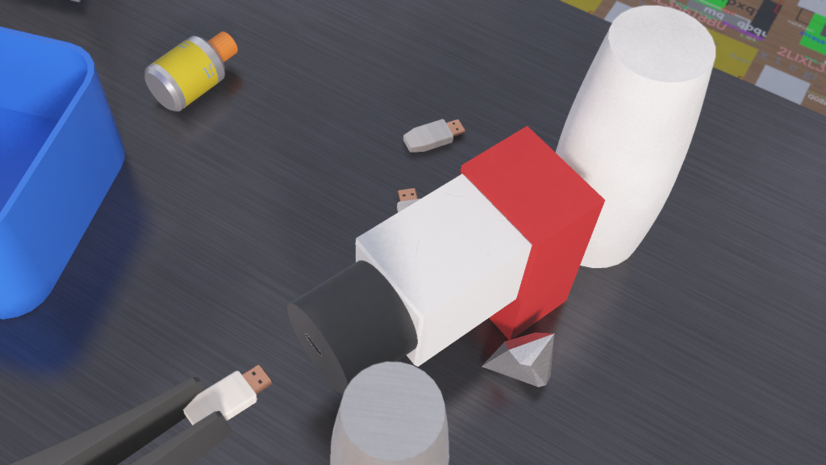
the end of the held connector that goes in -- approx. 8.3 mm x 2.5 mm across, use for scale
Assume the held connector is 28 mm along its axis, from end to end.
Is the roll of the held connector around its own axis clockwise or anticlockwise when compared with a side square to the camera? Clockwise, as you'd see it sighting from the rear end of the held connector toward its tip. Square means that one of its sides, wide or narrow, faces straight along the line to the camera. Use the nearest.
anticlockwise
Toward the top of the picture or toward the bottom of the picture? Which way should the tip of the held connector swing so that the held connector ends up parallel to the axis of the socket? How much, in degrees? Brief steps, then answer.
Tip at x=265, y=374
20 mm back along its center line: x=212, y=407
If it were straight, that would be at x=212, y=408
The difference has a component of 0.8 px toward the top of the picture
At about 3.17 px/mm, that's 0.8 / 3.17 = 0.3 mm
Its rear end leans asin(0.3 / 20) = 1° that way, so its tip points toward the bottom of the picture
=> up, 1°
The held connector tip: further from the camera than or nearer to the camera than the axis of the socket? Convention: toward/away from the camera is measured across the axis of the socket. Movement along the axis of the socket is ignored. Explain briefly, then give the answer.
Tip at x=265, y=374, socket at x=313, y=344
Gap along the axis ≈ 17.8 mm
Pushed straight in, it lands at x=311, y=344
Its miss has a component of 1.8 px further from the camera
Scale that way ≈ 0.65 px/mm
Offset = 1.8 / 0.65 = 2.8 mm
=> further
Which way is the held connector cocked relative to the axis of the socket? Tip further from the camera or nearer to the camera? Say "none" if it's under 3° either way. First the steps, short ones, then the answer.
If it were straight, the held connector would be seen about 81° from end-on
It's seen about 76° from end-on
Its rear end leans 81 - 76 = 5° nearer to the camera, so its tip points further from the camera
=> further
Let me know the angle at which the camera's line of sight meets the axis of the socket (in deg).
78°
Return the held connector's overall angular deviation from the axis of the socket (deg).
5°
